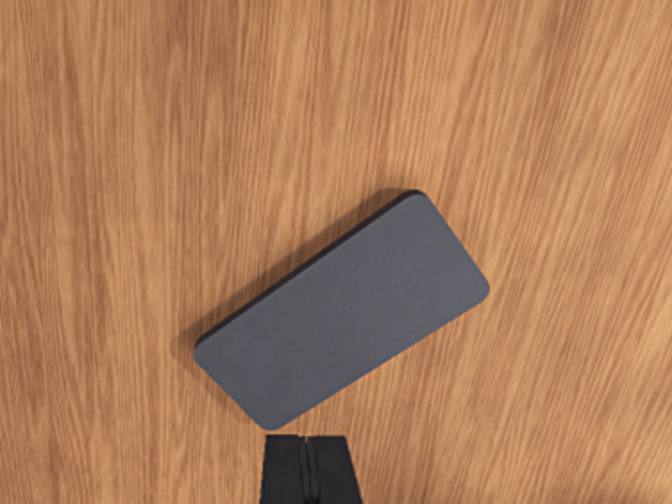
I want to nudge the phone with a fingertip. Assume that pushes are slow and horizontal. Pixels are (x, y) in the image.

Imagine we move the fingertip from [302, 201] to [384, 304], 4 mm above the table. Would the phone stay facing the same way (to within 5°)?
No.
